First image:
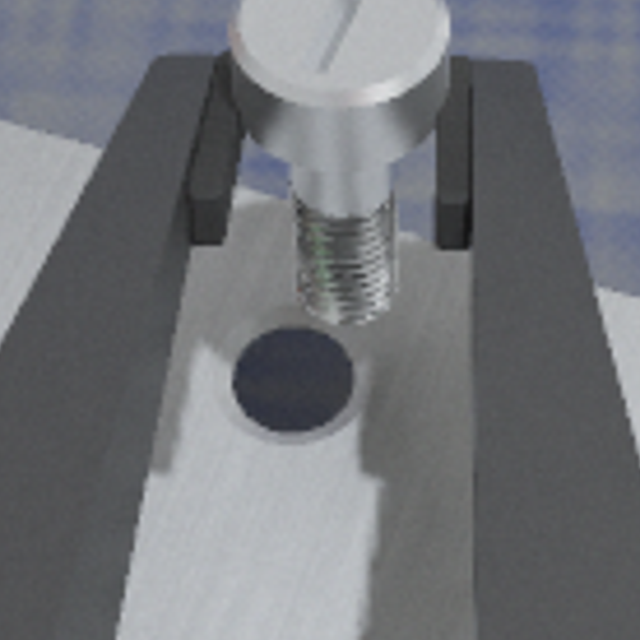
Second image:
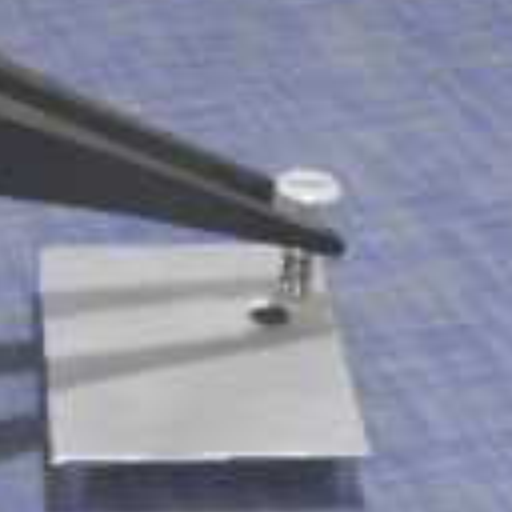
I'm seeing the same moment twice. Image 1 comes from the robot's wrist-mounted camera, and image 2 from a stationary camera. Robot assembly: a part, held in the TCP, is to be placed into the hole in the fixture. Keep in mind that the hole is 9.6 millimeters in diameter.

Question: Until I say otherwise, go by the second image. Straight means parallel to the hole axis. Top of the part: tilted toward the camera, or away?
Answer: Away
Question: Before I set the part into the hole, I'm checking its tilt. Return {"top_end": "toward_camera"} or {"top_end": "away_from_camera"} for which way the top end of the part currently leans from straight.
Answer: {"top_end": "away_from_camera"}
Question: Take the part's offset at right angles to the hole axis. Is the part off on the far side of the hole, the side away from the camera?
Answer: No
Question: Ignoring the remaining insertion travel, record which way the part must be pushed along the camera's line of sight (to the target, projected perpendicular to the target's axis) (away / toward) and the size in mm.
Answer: Away, 2 mm
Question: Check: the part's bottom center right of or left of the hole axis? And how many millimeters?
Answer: right, 6 mm
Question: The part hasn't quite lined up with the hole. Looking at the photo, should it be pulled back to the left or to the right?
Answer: It should be pulled back to the left.
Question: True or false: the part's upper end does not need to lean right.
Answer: true
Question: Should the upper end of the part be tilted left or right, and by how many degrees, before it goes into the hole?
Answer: Left, 4 degrees
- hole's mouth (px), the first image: (292, 372)
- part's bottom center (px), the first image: (346, 286)
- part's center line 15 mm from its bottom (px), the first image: (342, 159)
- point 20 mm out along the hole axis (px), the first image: (281, 224)
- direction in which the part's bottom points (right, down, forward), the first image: [0.01, 0.73, 0.69]
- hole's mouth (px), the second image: (269, 312)
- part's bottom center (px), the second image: (294, 296)
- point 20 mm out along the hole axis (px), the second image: (273, 238)
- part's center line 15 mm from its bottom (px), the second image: (301, 240)
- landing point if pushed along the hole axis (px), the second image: (292, 317)
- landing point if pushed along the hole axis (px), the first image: (348, 327)
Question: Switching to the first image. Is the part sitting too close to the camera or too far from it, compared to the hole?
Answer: Too far
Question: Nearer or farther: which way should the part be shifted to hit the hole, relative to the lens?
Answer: Nearer
